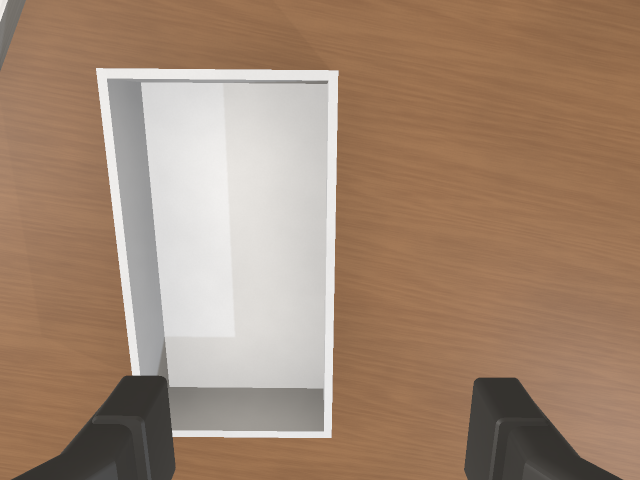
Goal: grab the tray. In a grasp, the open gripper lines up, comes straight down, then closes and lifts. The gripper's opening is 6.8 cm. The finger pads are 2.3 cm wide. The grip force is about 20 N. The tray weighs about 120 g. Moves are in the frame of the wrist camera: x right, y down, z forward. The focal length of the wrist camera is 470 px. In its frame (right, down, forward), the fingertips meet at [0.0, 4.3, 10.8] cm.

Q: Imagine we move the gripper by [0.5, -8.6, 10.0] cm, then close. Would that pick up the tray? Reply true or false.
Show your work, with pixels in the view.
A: Open fingertips: [255, 141] and [408, 141]
Their height above the table: 3.5 cm
Way in: clear.
The fingers overlap it by 0.6 cm from their tips.
Width at the pads: 0.3 cm
Once gripped, the pads press on it head-on.
Weight: about 120 g
Center of mass: [237, 256], 7.7 cm horizontally from the middle of where it's gripped
The pads can hold that.
Answer: true

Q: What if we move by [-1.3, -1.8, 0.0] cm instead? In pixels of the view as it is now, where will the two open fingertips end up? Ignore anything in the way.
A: [117, 345] and [413, 347]

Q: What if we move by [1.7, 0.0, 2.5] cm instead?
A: [258, 389] and [498, 390]
